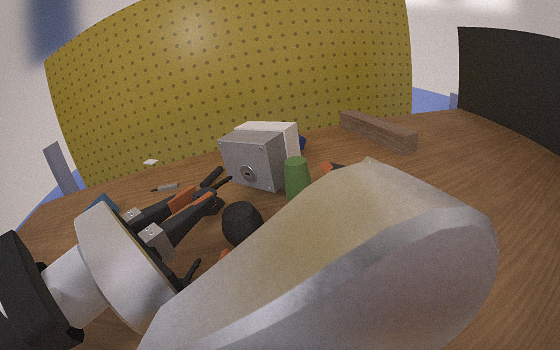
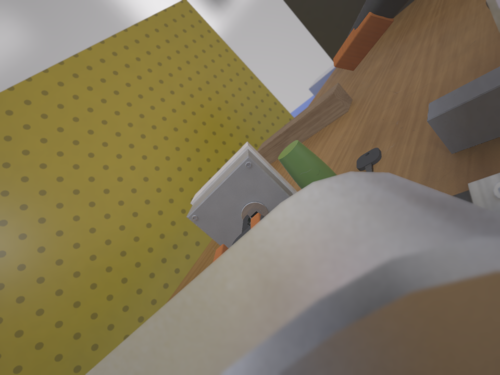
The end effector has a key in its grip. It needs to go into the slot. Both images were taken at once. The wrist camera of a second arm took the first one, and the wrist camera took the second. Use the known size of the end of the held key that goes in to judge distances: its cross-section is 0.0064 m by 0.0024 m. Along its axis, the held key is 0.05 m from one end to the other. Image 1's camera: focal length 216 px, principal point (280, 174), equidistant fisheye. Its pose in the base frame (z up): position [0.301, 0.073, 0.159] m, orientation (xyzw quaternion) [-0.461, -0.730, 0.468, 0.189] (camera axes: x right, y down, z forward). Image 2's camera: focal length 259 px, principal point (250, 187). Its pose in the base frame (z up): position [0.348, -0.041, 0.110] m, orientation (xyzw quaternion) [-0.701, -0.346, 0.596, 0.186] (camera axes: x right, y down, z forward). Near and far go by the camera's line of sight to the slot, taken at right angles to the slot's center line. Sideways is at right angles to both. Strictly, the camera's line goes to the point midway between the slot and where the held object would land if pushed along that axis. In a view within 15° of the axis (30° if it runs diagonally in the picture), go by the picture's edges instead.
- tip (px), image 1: (231, 176)
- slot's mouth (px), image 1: (247, 174)
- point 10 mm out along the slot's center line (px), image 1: (241, 178)
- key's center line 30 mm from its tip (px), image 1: (211, 190)
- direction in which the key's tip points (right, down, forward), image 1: [0.54, -0.44, 0.72]
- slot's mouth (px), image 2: (254, 214)
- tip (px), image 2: (247, 216)
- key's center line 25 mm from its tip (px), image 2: (246, 230)
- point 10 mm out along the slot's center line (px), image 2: (255, 219)
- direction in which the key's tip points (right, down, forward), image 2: [0.02, -0.25, 0.97]
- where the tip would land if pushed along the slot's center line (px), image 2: (247, 204)
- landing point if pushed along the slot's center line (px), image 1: (246, 165)
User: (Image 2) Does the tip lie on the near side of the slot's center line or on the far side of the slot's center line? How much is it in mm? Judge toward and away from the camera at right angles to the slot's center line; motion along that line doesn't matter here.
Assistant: near side, 9.9 mm
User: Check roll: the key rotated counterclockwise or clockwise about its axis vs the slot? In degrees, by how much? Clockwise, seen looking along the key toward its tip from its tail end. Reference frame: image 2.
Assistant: Can't tell exactly from this view: somewhere between 22° clockwise and 11° counterclockwise. A closer look or another angle would help.
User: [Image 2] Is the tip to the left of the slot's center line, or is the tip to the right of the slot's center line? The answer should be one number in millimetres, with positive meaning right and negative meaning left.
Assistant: -5.7
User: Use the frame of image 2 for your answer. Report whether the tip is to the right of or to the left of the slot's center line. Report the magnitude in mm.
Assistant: left, 5.7 mm
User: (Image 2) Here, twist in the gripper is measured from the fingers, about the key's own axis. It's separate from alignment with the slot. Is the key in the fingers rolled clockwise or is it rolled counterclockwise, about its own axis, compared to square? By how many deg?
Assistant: Hard to tell from this view: probably between 19° clockwise and 15° counterclockwise. A closer look or another angle would help.
